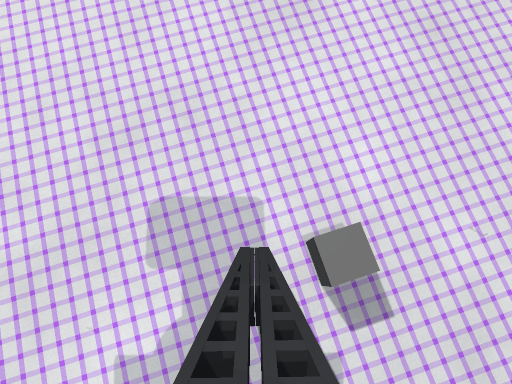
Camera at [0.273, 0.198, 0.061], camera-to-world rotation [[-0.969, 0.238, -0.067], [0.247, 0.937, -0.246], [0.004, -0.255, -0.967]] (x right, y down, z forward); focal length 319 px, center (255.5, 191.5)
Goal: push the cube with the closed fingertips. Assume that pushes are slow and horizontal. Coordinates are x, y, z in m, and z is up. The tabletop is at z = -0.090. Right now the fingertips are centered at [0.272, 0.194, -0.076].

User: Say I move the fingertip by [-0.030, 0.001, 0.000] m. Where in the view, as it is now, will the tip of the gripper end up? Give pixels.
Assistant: [323, 250]

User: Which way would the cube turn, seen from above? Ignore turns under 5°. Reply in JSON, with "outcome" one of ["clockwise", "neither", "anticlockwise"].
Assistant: {"outcome": "clockwise"}

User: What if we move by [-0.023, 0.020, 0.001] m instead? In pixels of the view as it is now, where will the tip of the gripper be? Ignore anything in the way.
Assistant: [322, 299]

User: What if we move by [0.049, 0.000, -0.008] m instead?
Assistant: [144, 295]
